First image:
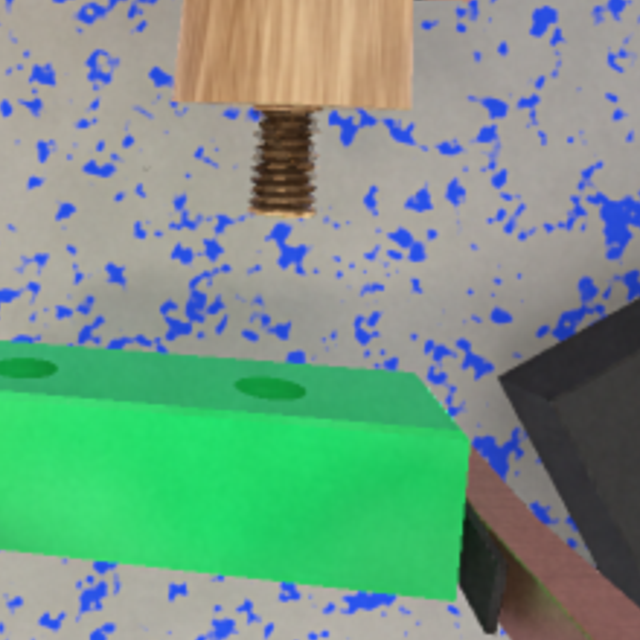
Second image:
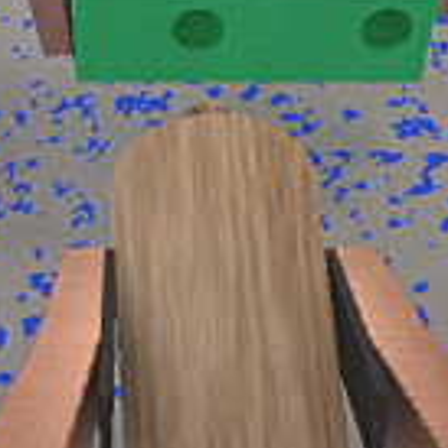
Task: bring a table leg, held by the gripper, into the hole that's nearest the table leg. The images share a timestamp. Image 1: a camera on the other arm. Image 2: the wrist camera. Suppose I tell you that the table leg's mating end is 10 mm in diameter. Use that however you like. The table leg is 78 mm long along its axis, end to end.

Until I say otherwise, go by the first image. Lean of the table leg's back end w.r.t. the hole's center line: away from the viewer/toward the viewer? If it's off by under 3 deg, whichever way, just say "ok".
ok
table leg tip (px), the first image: [281, 213]
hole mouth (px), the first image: [270, 388]
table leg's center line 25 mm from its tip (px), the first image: [292, 39]
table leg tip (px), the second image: [206, 121]
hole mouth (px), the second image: [198, 29]
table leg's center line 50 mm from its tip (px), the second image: [229, 383]
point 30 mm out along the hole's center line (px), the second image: [207, 136]
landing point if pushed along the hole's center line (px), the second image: [198, 29]
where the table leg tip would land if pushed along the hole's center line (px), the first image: [270, 388]
